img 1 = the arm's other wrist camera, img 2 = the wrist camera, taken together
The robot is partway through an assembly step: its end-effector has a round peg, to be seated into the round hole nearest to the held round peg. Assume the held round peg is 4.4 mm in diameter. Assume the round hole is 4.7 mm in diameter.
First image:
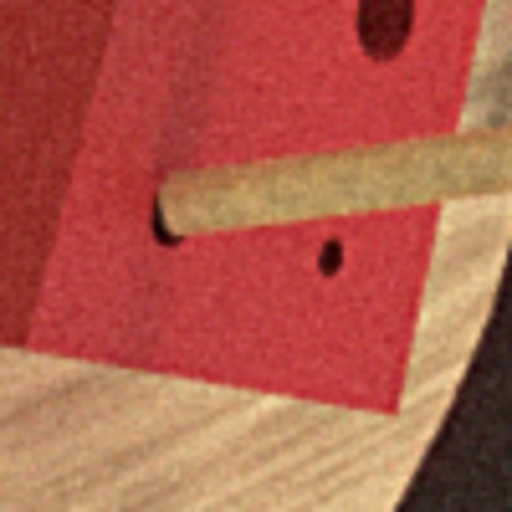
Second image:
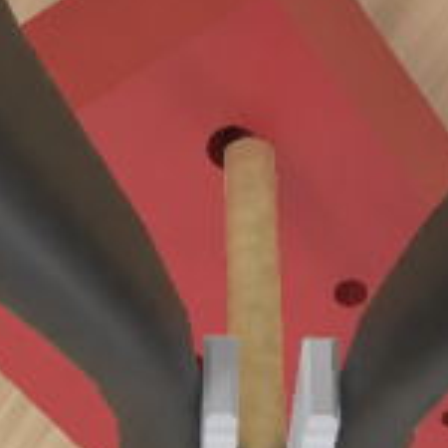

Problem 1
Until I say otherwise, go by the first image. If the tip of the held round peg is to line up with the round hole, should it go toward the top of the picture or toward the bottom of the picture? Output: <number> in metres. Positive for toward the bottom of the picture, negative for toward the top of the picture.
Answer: +0.0007
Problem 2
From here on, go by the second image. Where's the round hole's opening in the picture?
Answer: [233, 148]
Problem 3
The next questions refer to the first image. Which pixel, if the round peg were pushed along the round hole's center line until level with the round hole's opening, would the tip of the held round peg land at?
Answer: [164, 203]
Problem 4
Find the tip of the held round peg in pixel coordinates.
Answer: [171, 204]
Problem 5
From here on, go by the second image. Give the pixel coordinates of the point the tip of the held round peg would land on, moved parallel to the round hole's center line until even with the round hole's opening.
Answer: [248, 146]
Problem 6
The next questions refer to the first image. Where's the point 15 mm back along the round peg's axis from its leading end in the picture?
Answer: [369, 178]
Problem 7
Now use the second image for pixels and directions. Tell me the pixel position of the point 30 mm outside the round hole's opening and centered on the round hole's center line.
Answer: [238, 373]
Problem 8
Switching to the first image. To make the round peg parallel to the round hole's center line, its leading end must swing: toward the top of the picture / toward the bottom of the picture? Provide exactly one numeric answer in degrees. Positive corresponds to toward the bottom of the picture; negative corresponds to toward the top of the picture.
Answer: -14
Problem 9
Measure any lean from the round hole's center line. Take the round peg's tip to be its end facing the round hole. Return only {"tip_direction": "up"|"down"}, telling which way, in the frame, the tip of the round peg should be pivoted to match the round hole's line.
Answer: {"tip_direction": "up"}
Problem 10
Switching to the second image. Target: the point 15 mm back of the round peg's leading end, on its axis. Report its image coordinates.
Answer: [253, 293]
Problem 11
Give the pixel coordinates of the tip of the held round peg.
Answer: [249, 150]
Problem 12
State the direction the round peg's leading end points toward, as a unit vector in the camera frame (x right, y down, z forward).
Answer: [-0.04, -0.90, 0.44]
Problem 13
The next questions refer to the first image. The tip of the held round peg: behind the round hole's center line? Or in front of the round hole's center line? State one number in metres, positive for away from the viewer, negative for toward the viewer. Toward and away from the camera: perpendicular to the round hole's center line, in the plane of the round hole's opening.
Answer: -0.0012
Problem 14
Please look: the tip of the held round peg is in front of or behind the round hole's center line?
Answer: In front
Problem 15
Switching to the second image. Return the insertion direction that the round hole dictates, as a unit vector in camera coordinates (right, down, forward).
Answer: [-0.04, -0.73, 0.69]
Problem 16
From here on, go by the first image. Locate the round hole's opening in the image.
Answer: [174, 214]
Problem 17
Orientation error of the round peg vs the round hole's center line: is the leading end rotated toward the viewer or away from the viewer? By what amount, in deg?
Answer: Toward, 11 degrees
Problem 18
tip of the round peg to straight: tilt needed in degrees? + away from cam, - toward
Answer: +11°
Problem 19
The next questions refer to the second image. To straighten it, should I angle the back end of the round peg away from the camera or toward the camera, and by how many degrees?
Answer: Toward the camera, 17 degrees
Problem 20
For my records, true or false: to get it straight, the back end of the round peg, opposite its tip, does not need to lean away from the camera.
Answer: True
